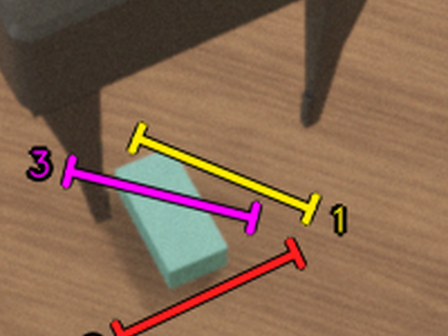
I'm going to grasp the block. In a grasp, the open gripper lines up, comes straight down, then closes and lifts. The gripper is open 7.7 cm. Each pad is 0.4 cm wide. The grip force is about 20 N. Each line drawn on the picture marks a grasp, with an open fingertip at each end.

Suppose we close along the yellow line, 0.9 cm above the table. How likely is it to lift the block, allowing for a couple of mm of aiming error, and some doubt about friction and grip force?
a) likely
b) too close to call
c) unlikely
c
